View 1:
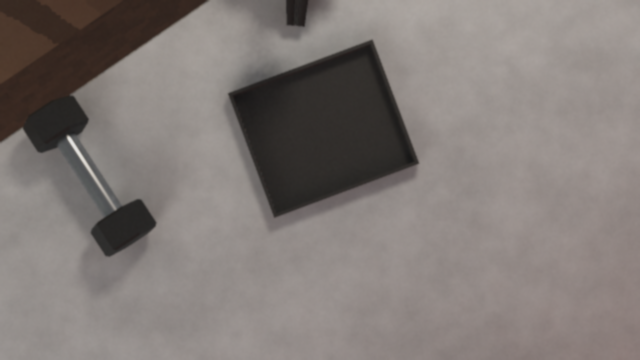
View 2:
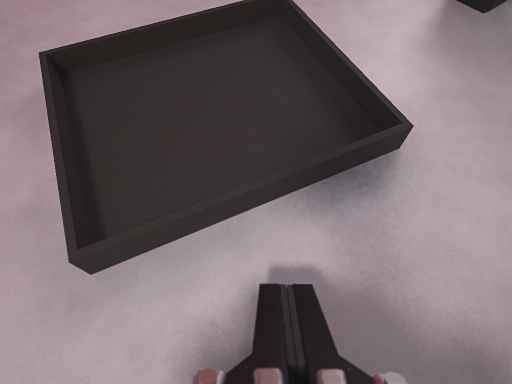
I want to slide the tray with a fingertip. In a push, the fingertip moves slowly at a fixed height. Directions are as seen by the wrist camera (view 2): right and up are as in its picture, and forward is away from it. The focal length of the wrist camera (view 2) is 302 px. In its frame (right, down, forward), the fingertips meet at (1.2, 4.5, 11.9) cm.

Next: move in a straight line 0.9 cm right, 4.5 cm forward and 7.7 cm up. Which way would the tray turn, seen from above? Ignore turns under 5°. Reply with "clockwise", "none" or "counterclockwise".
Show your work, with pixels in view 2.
The push goes from (285, 306) to (294, 134).
In view 2, it goes mostly up.
The center of mass is at (211, 104). Projected to the push's height, it's at (209, 95).
The push's line passes right of the center of mass.
Pushing up, right of the center of mass, turns it counterclockwise.
Answer: counterclockwise

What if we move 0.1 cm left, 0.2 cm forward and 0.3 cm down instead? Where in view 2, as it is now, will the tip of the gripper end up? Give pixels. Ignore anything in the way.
(282, 311)

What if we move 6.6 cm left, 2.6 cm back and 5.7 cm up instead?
(78, 154)

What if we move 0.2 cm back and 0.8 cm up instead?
(285, 288)
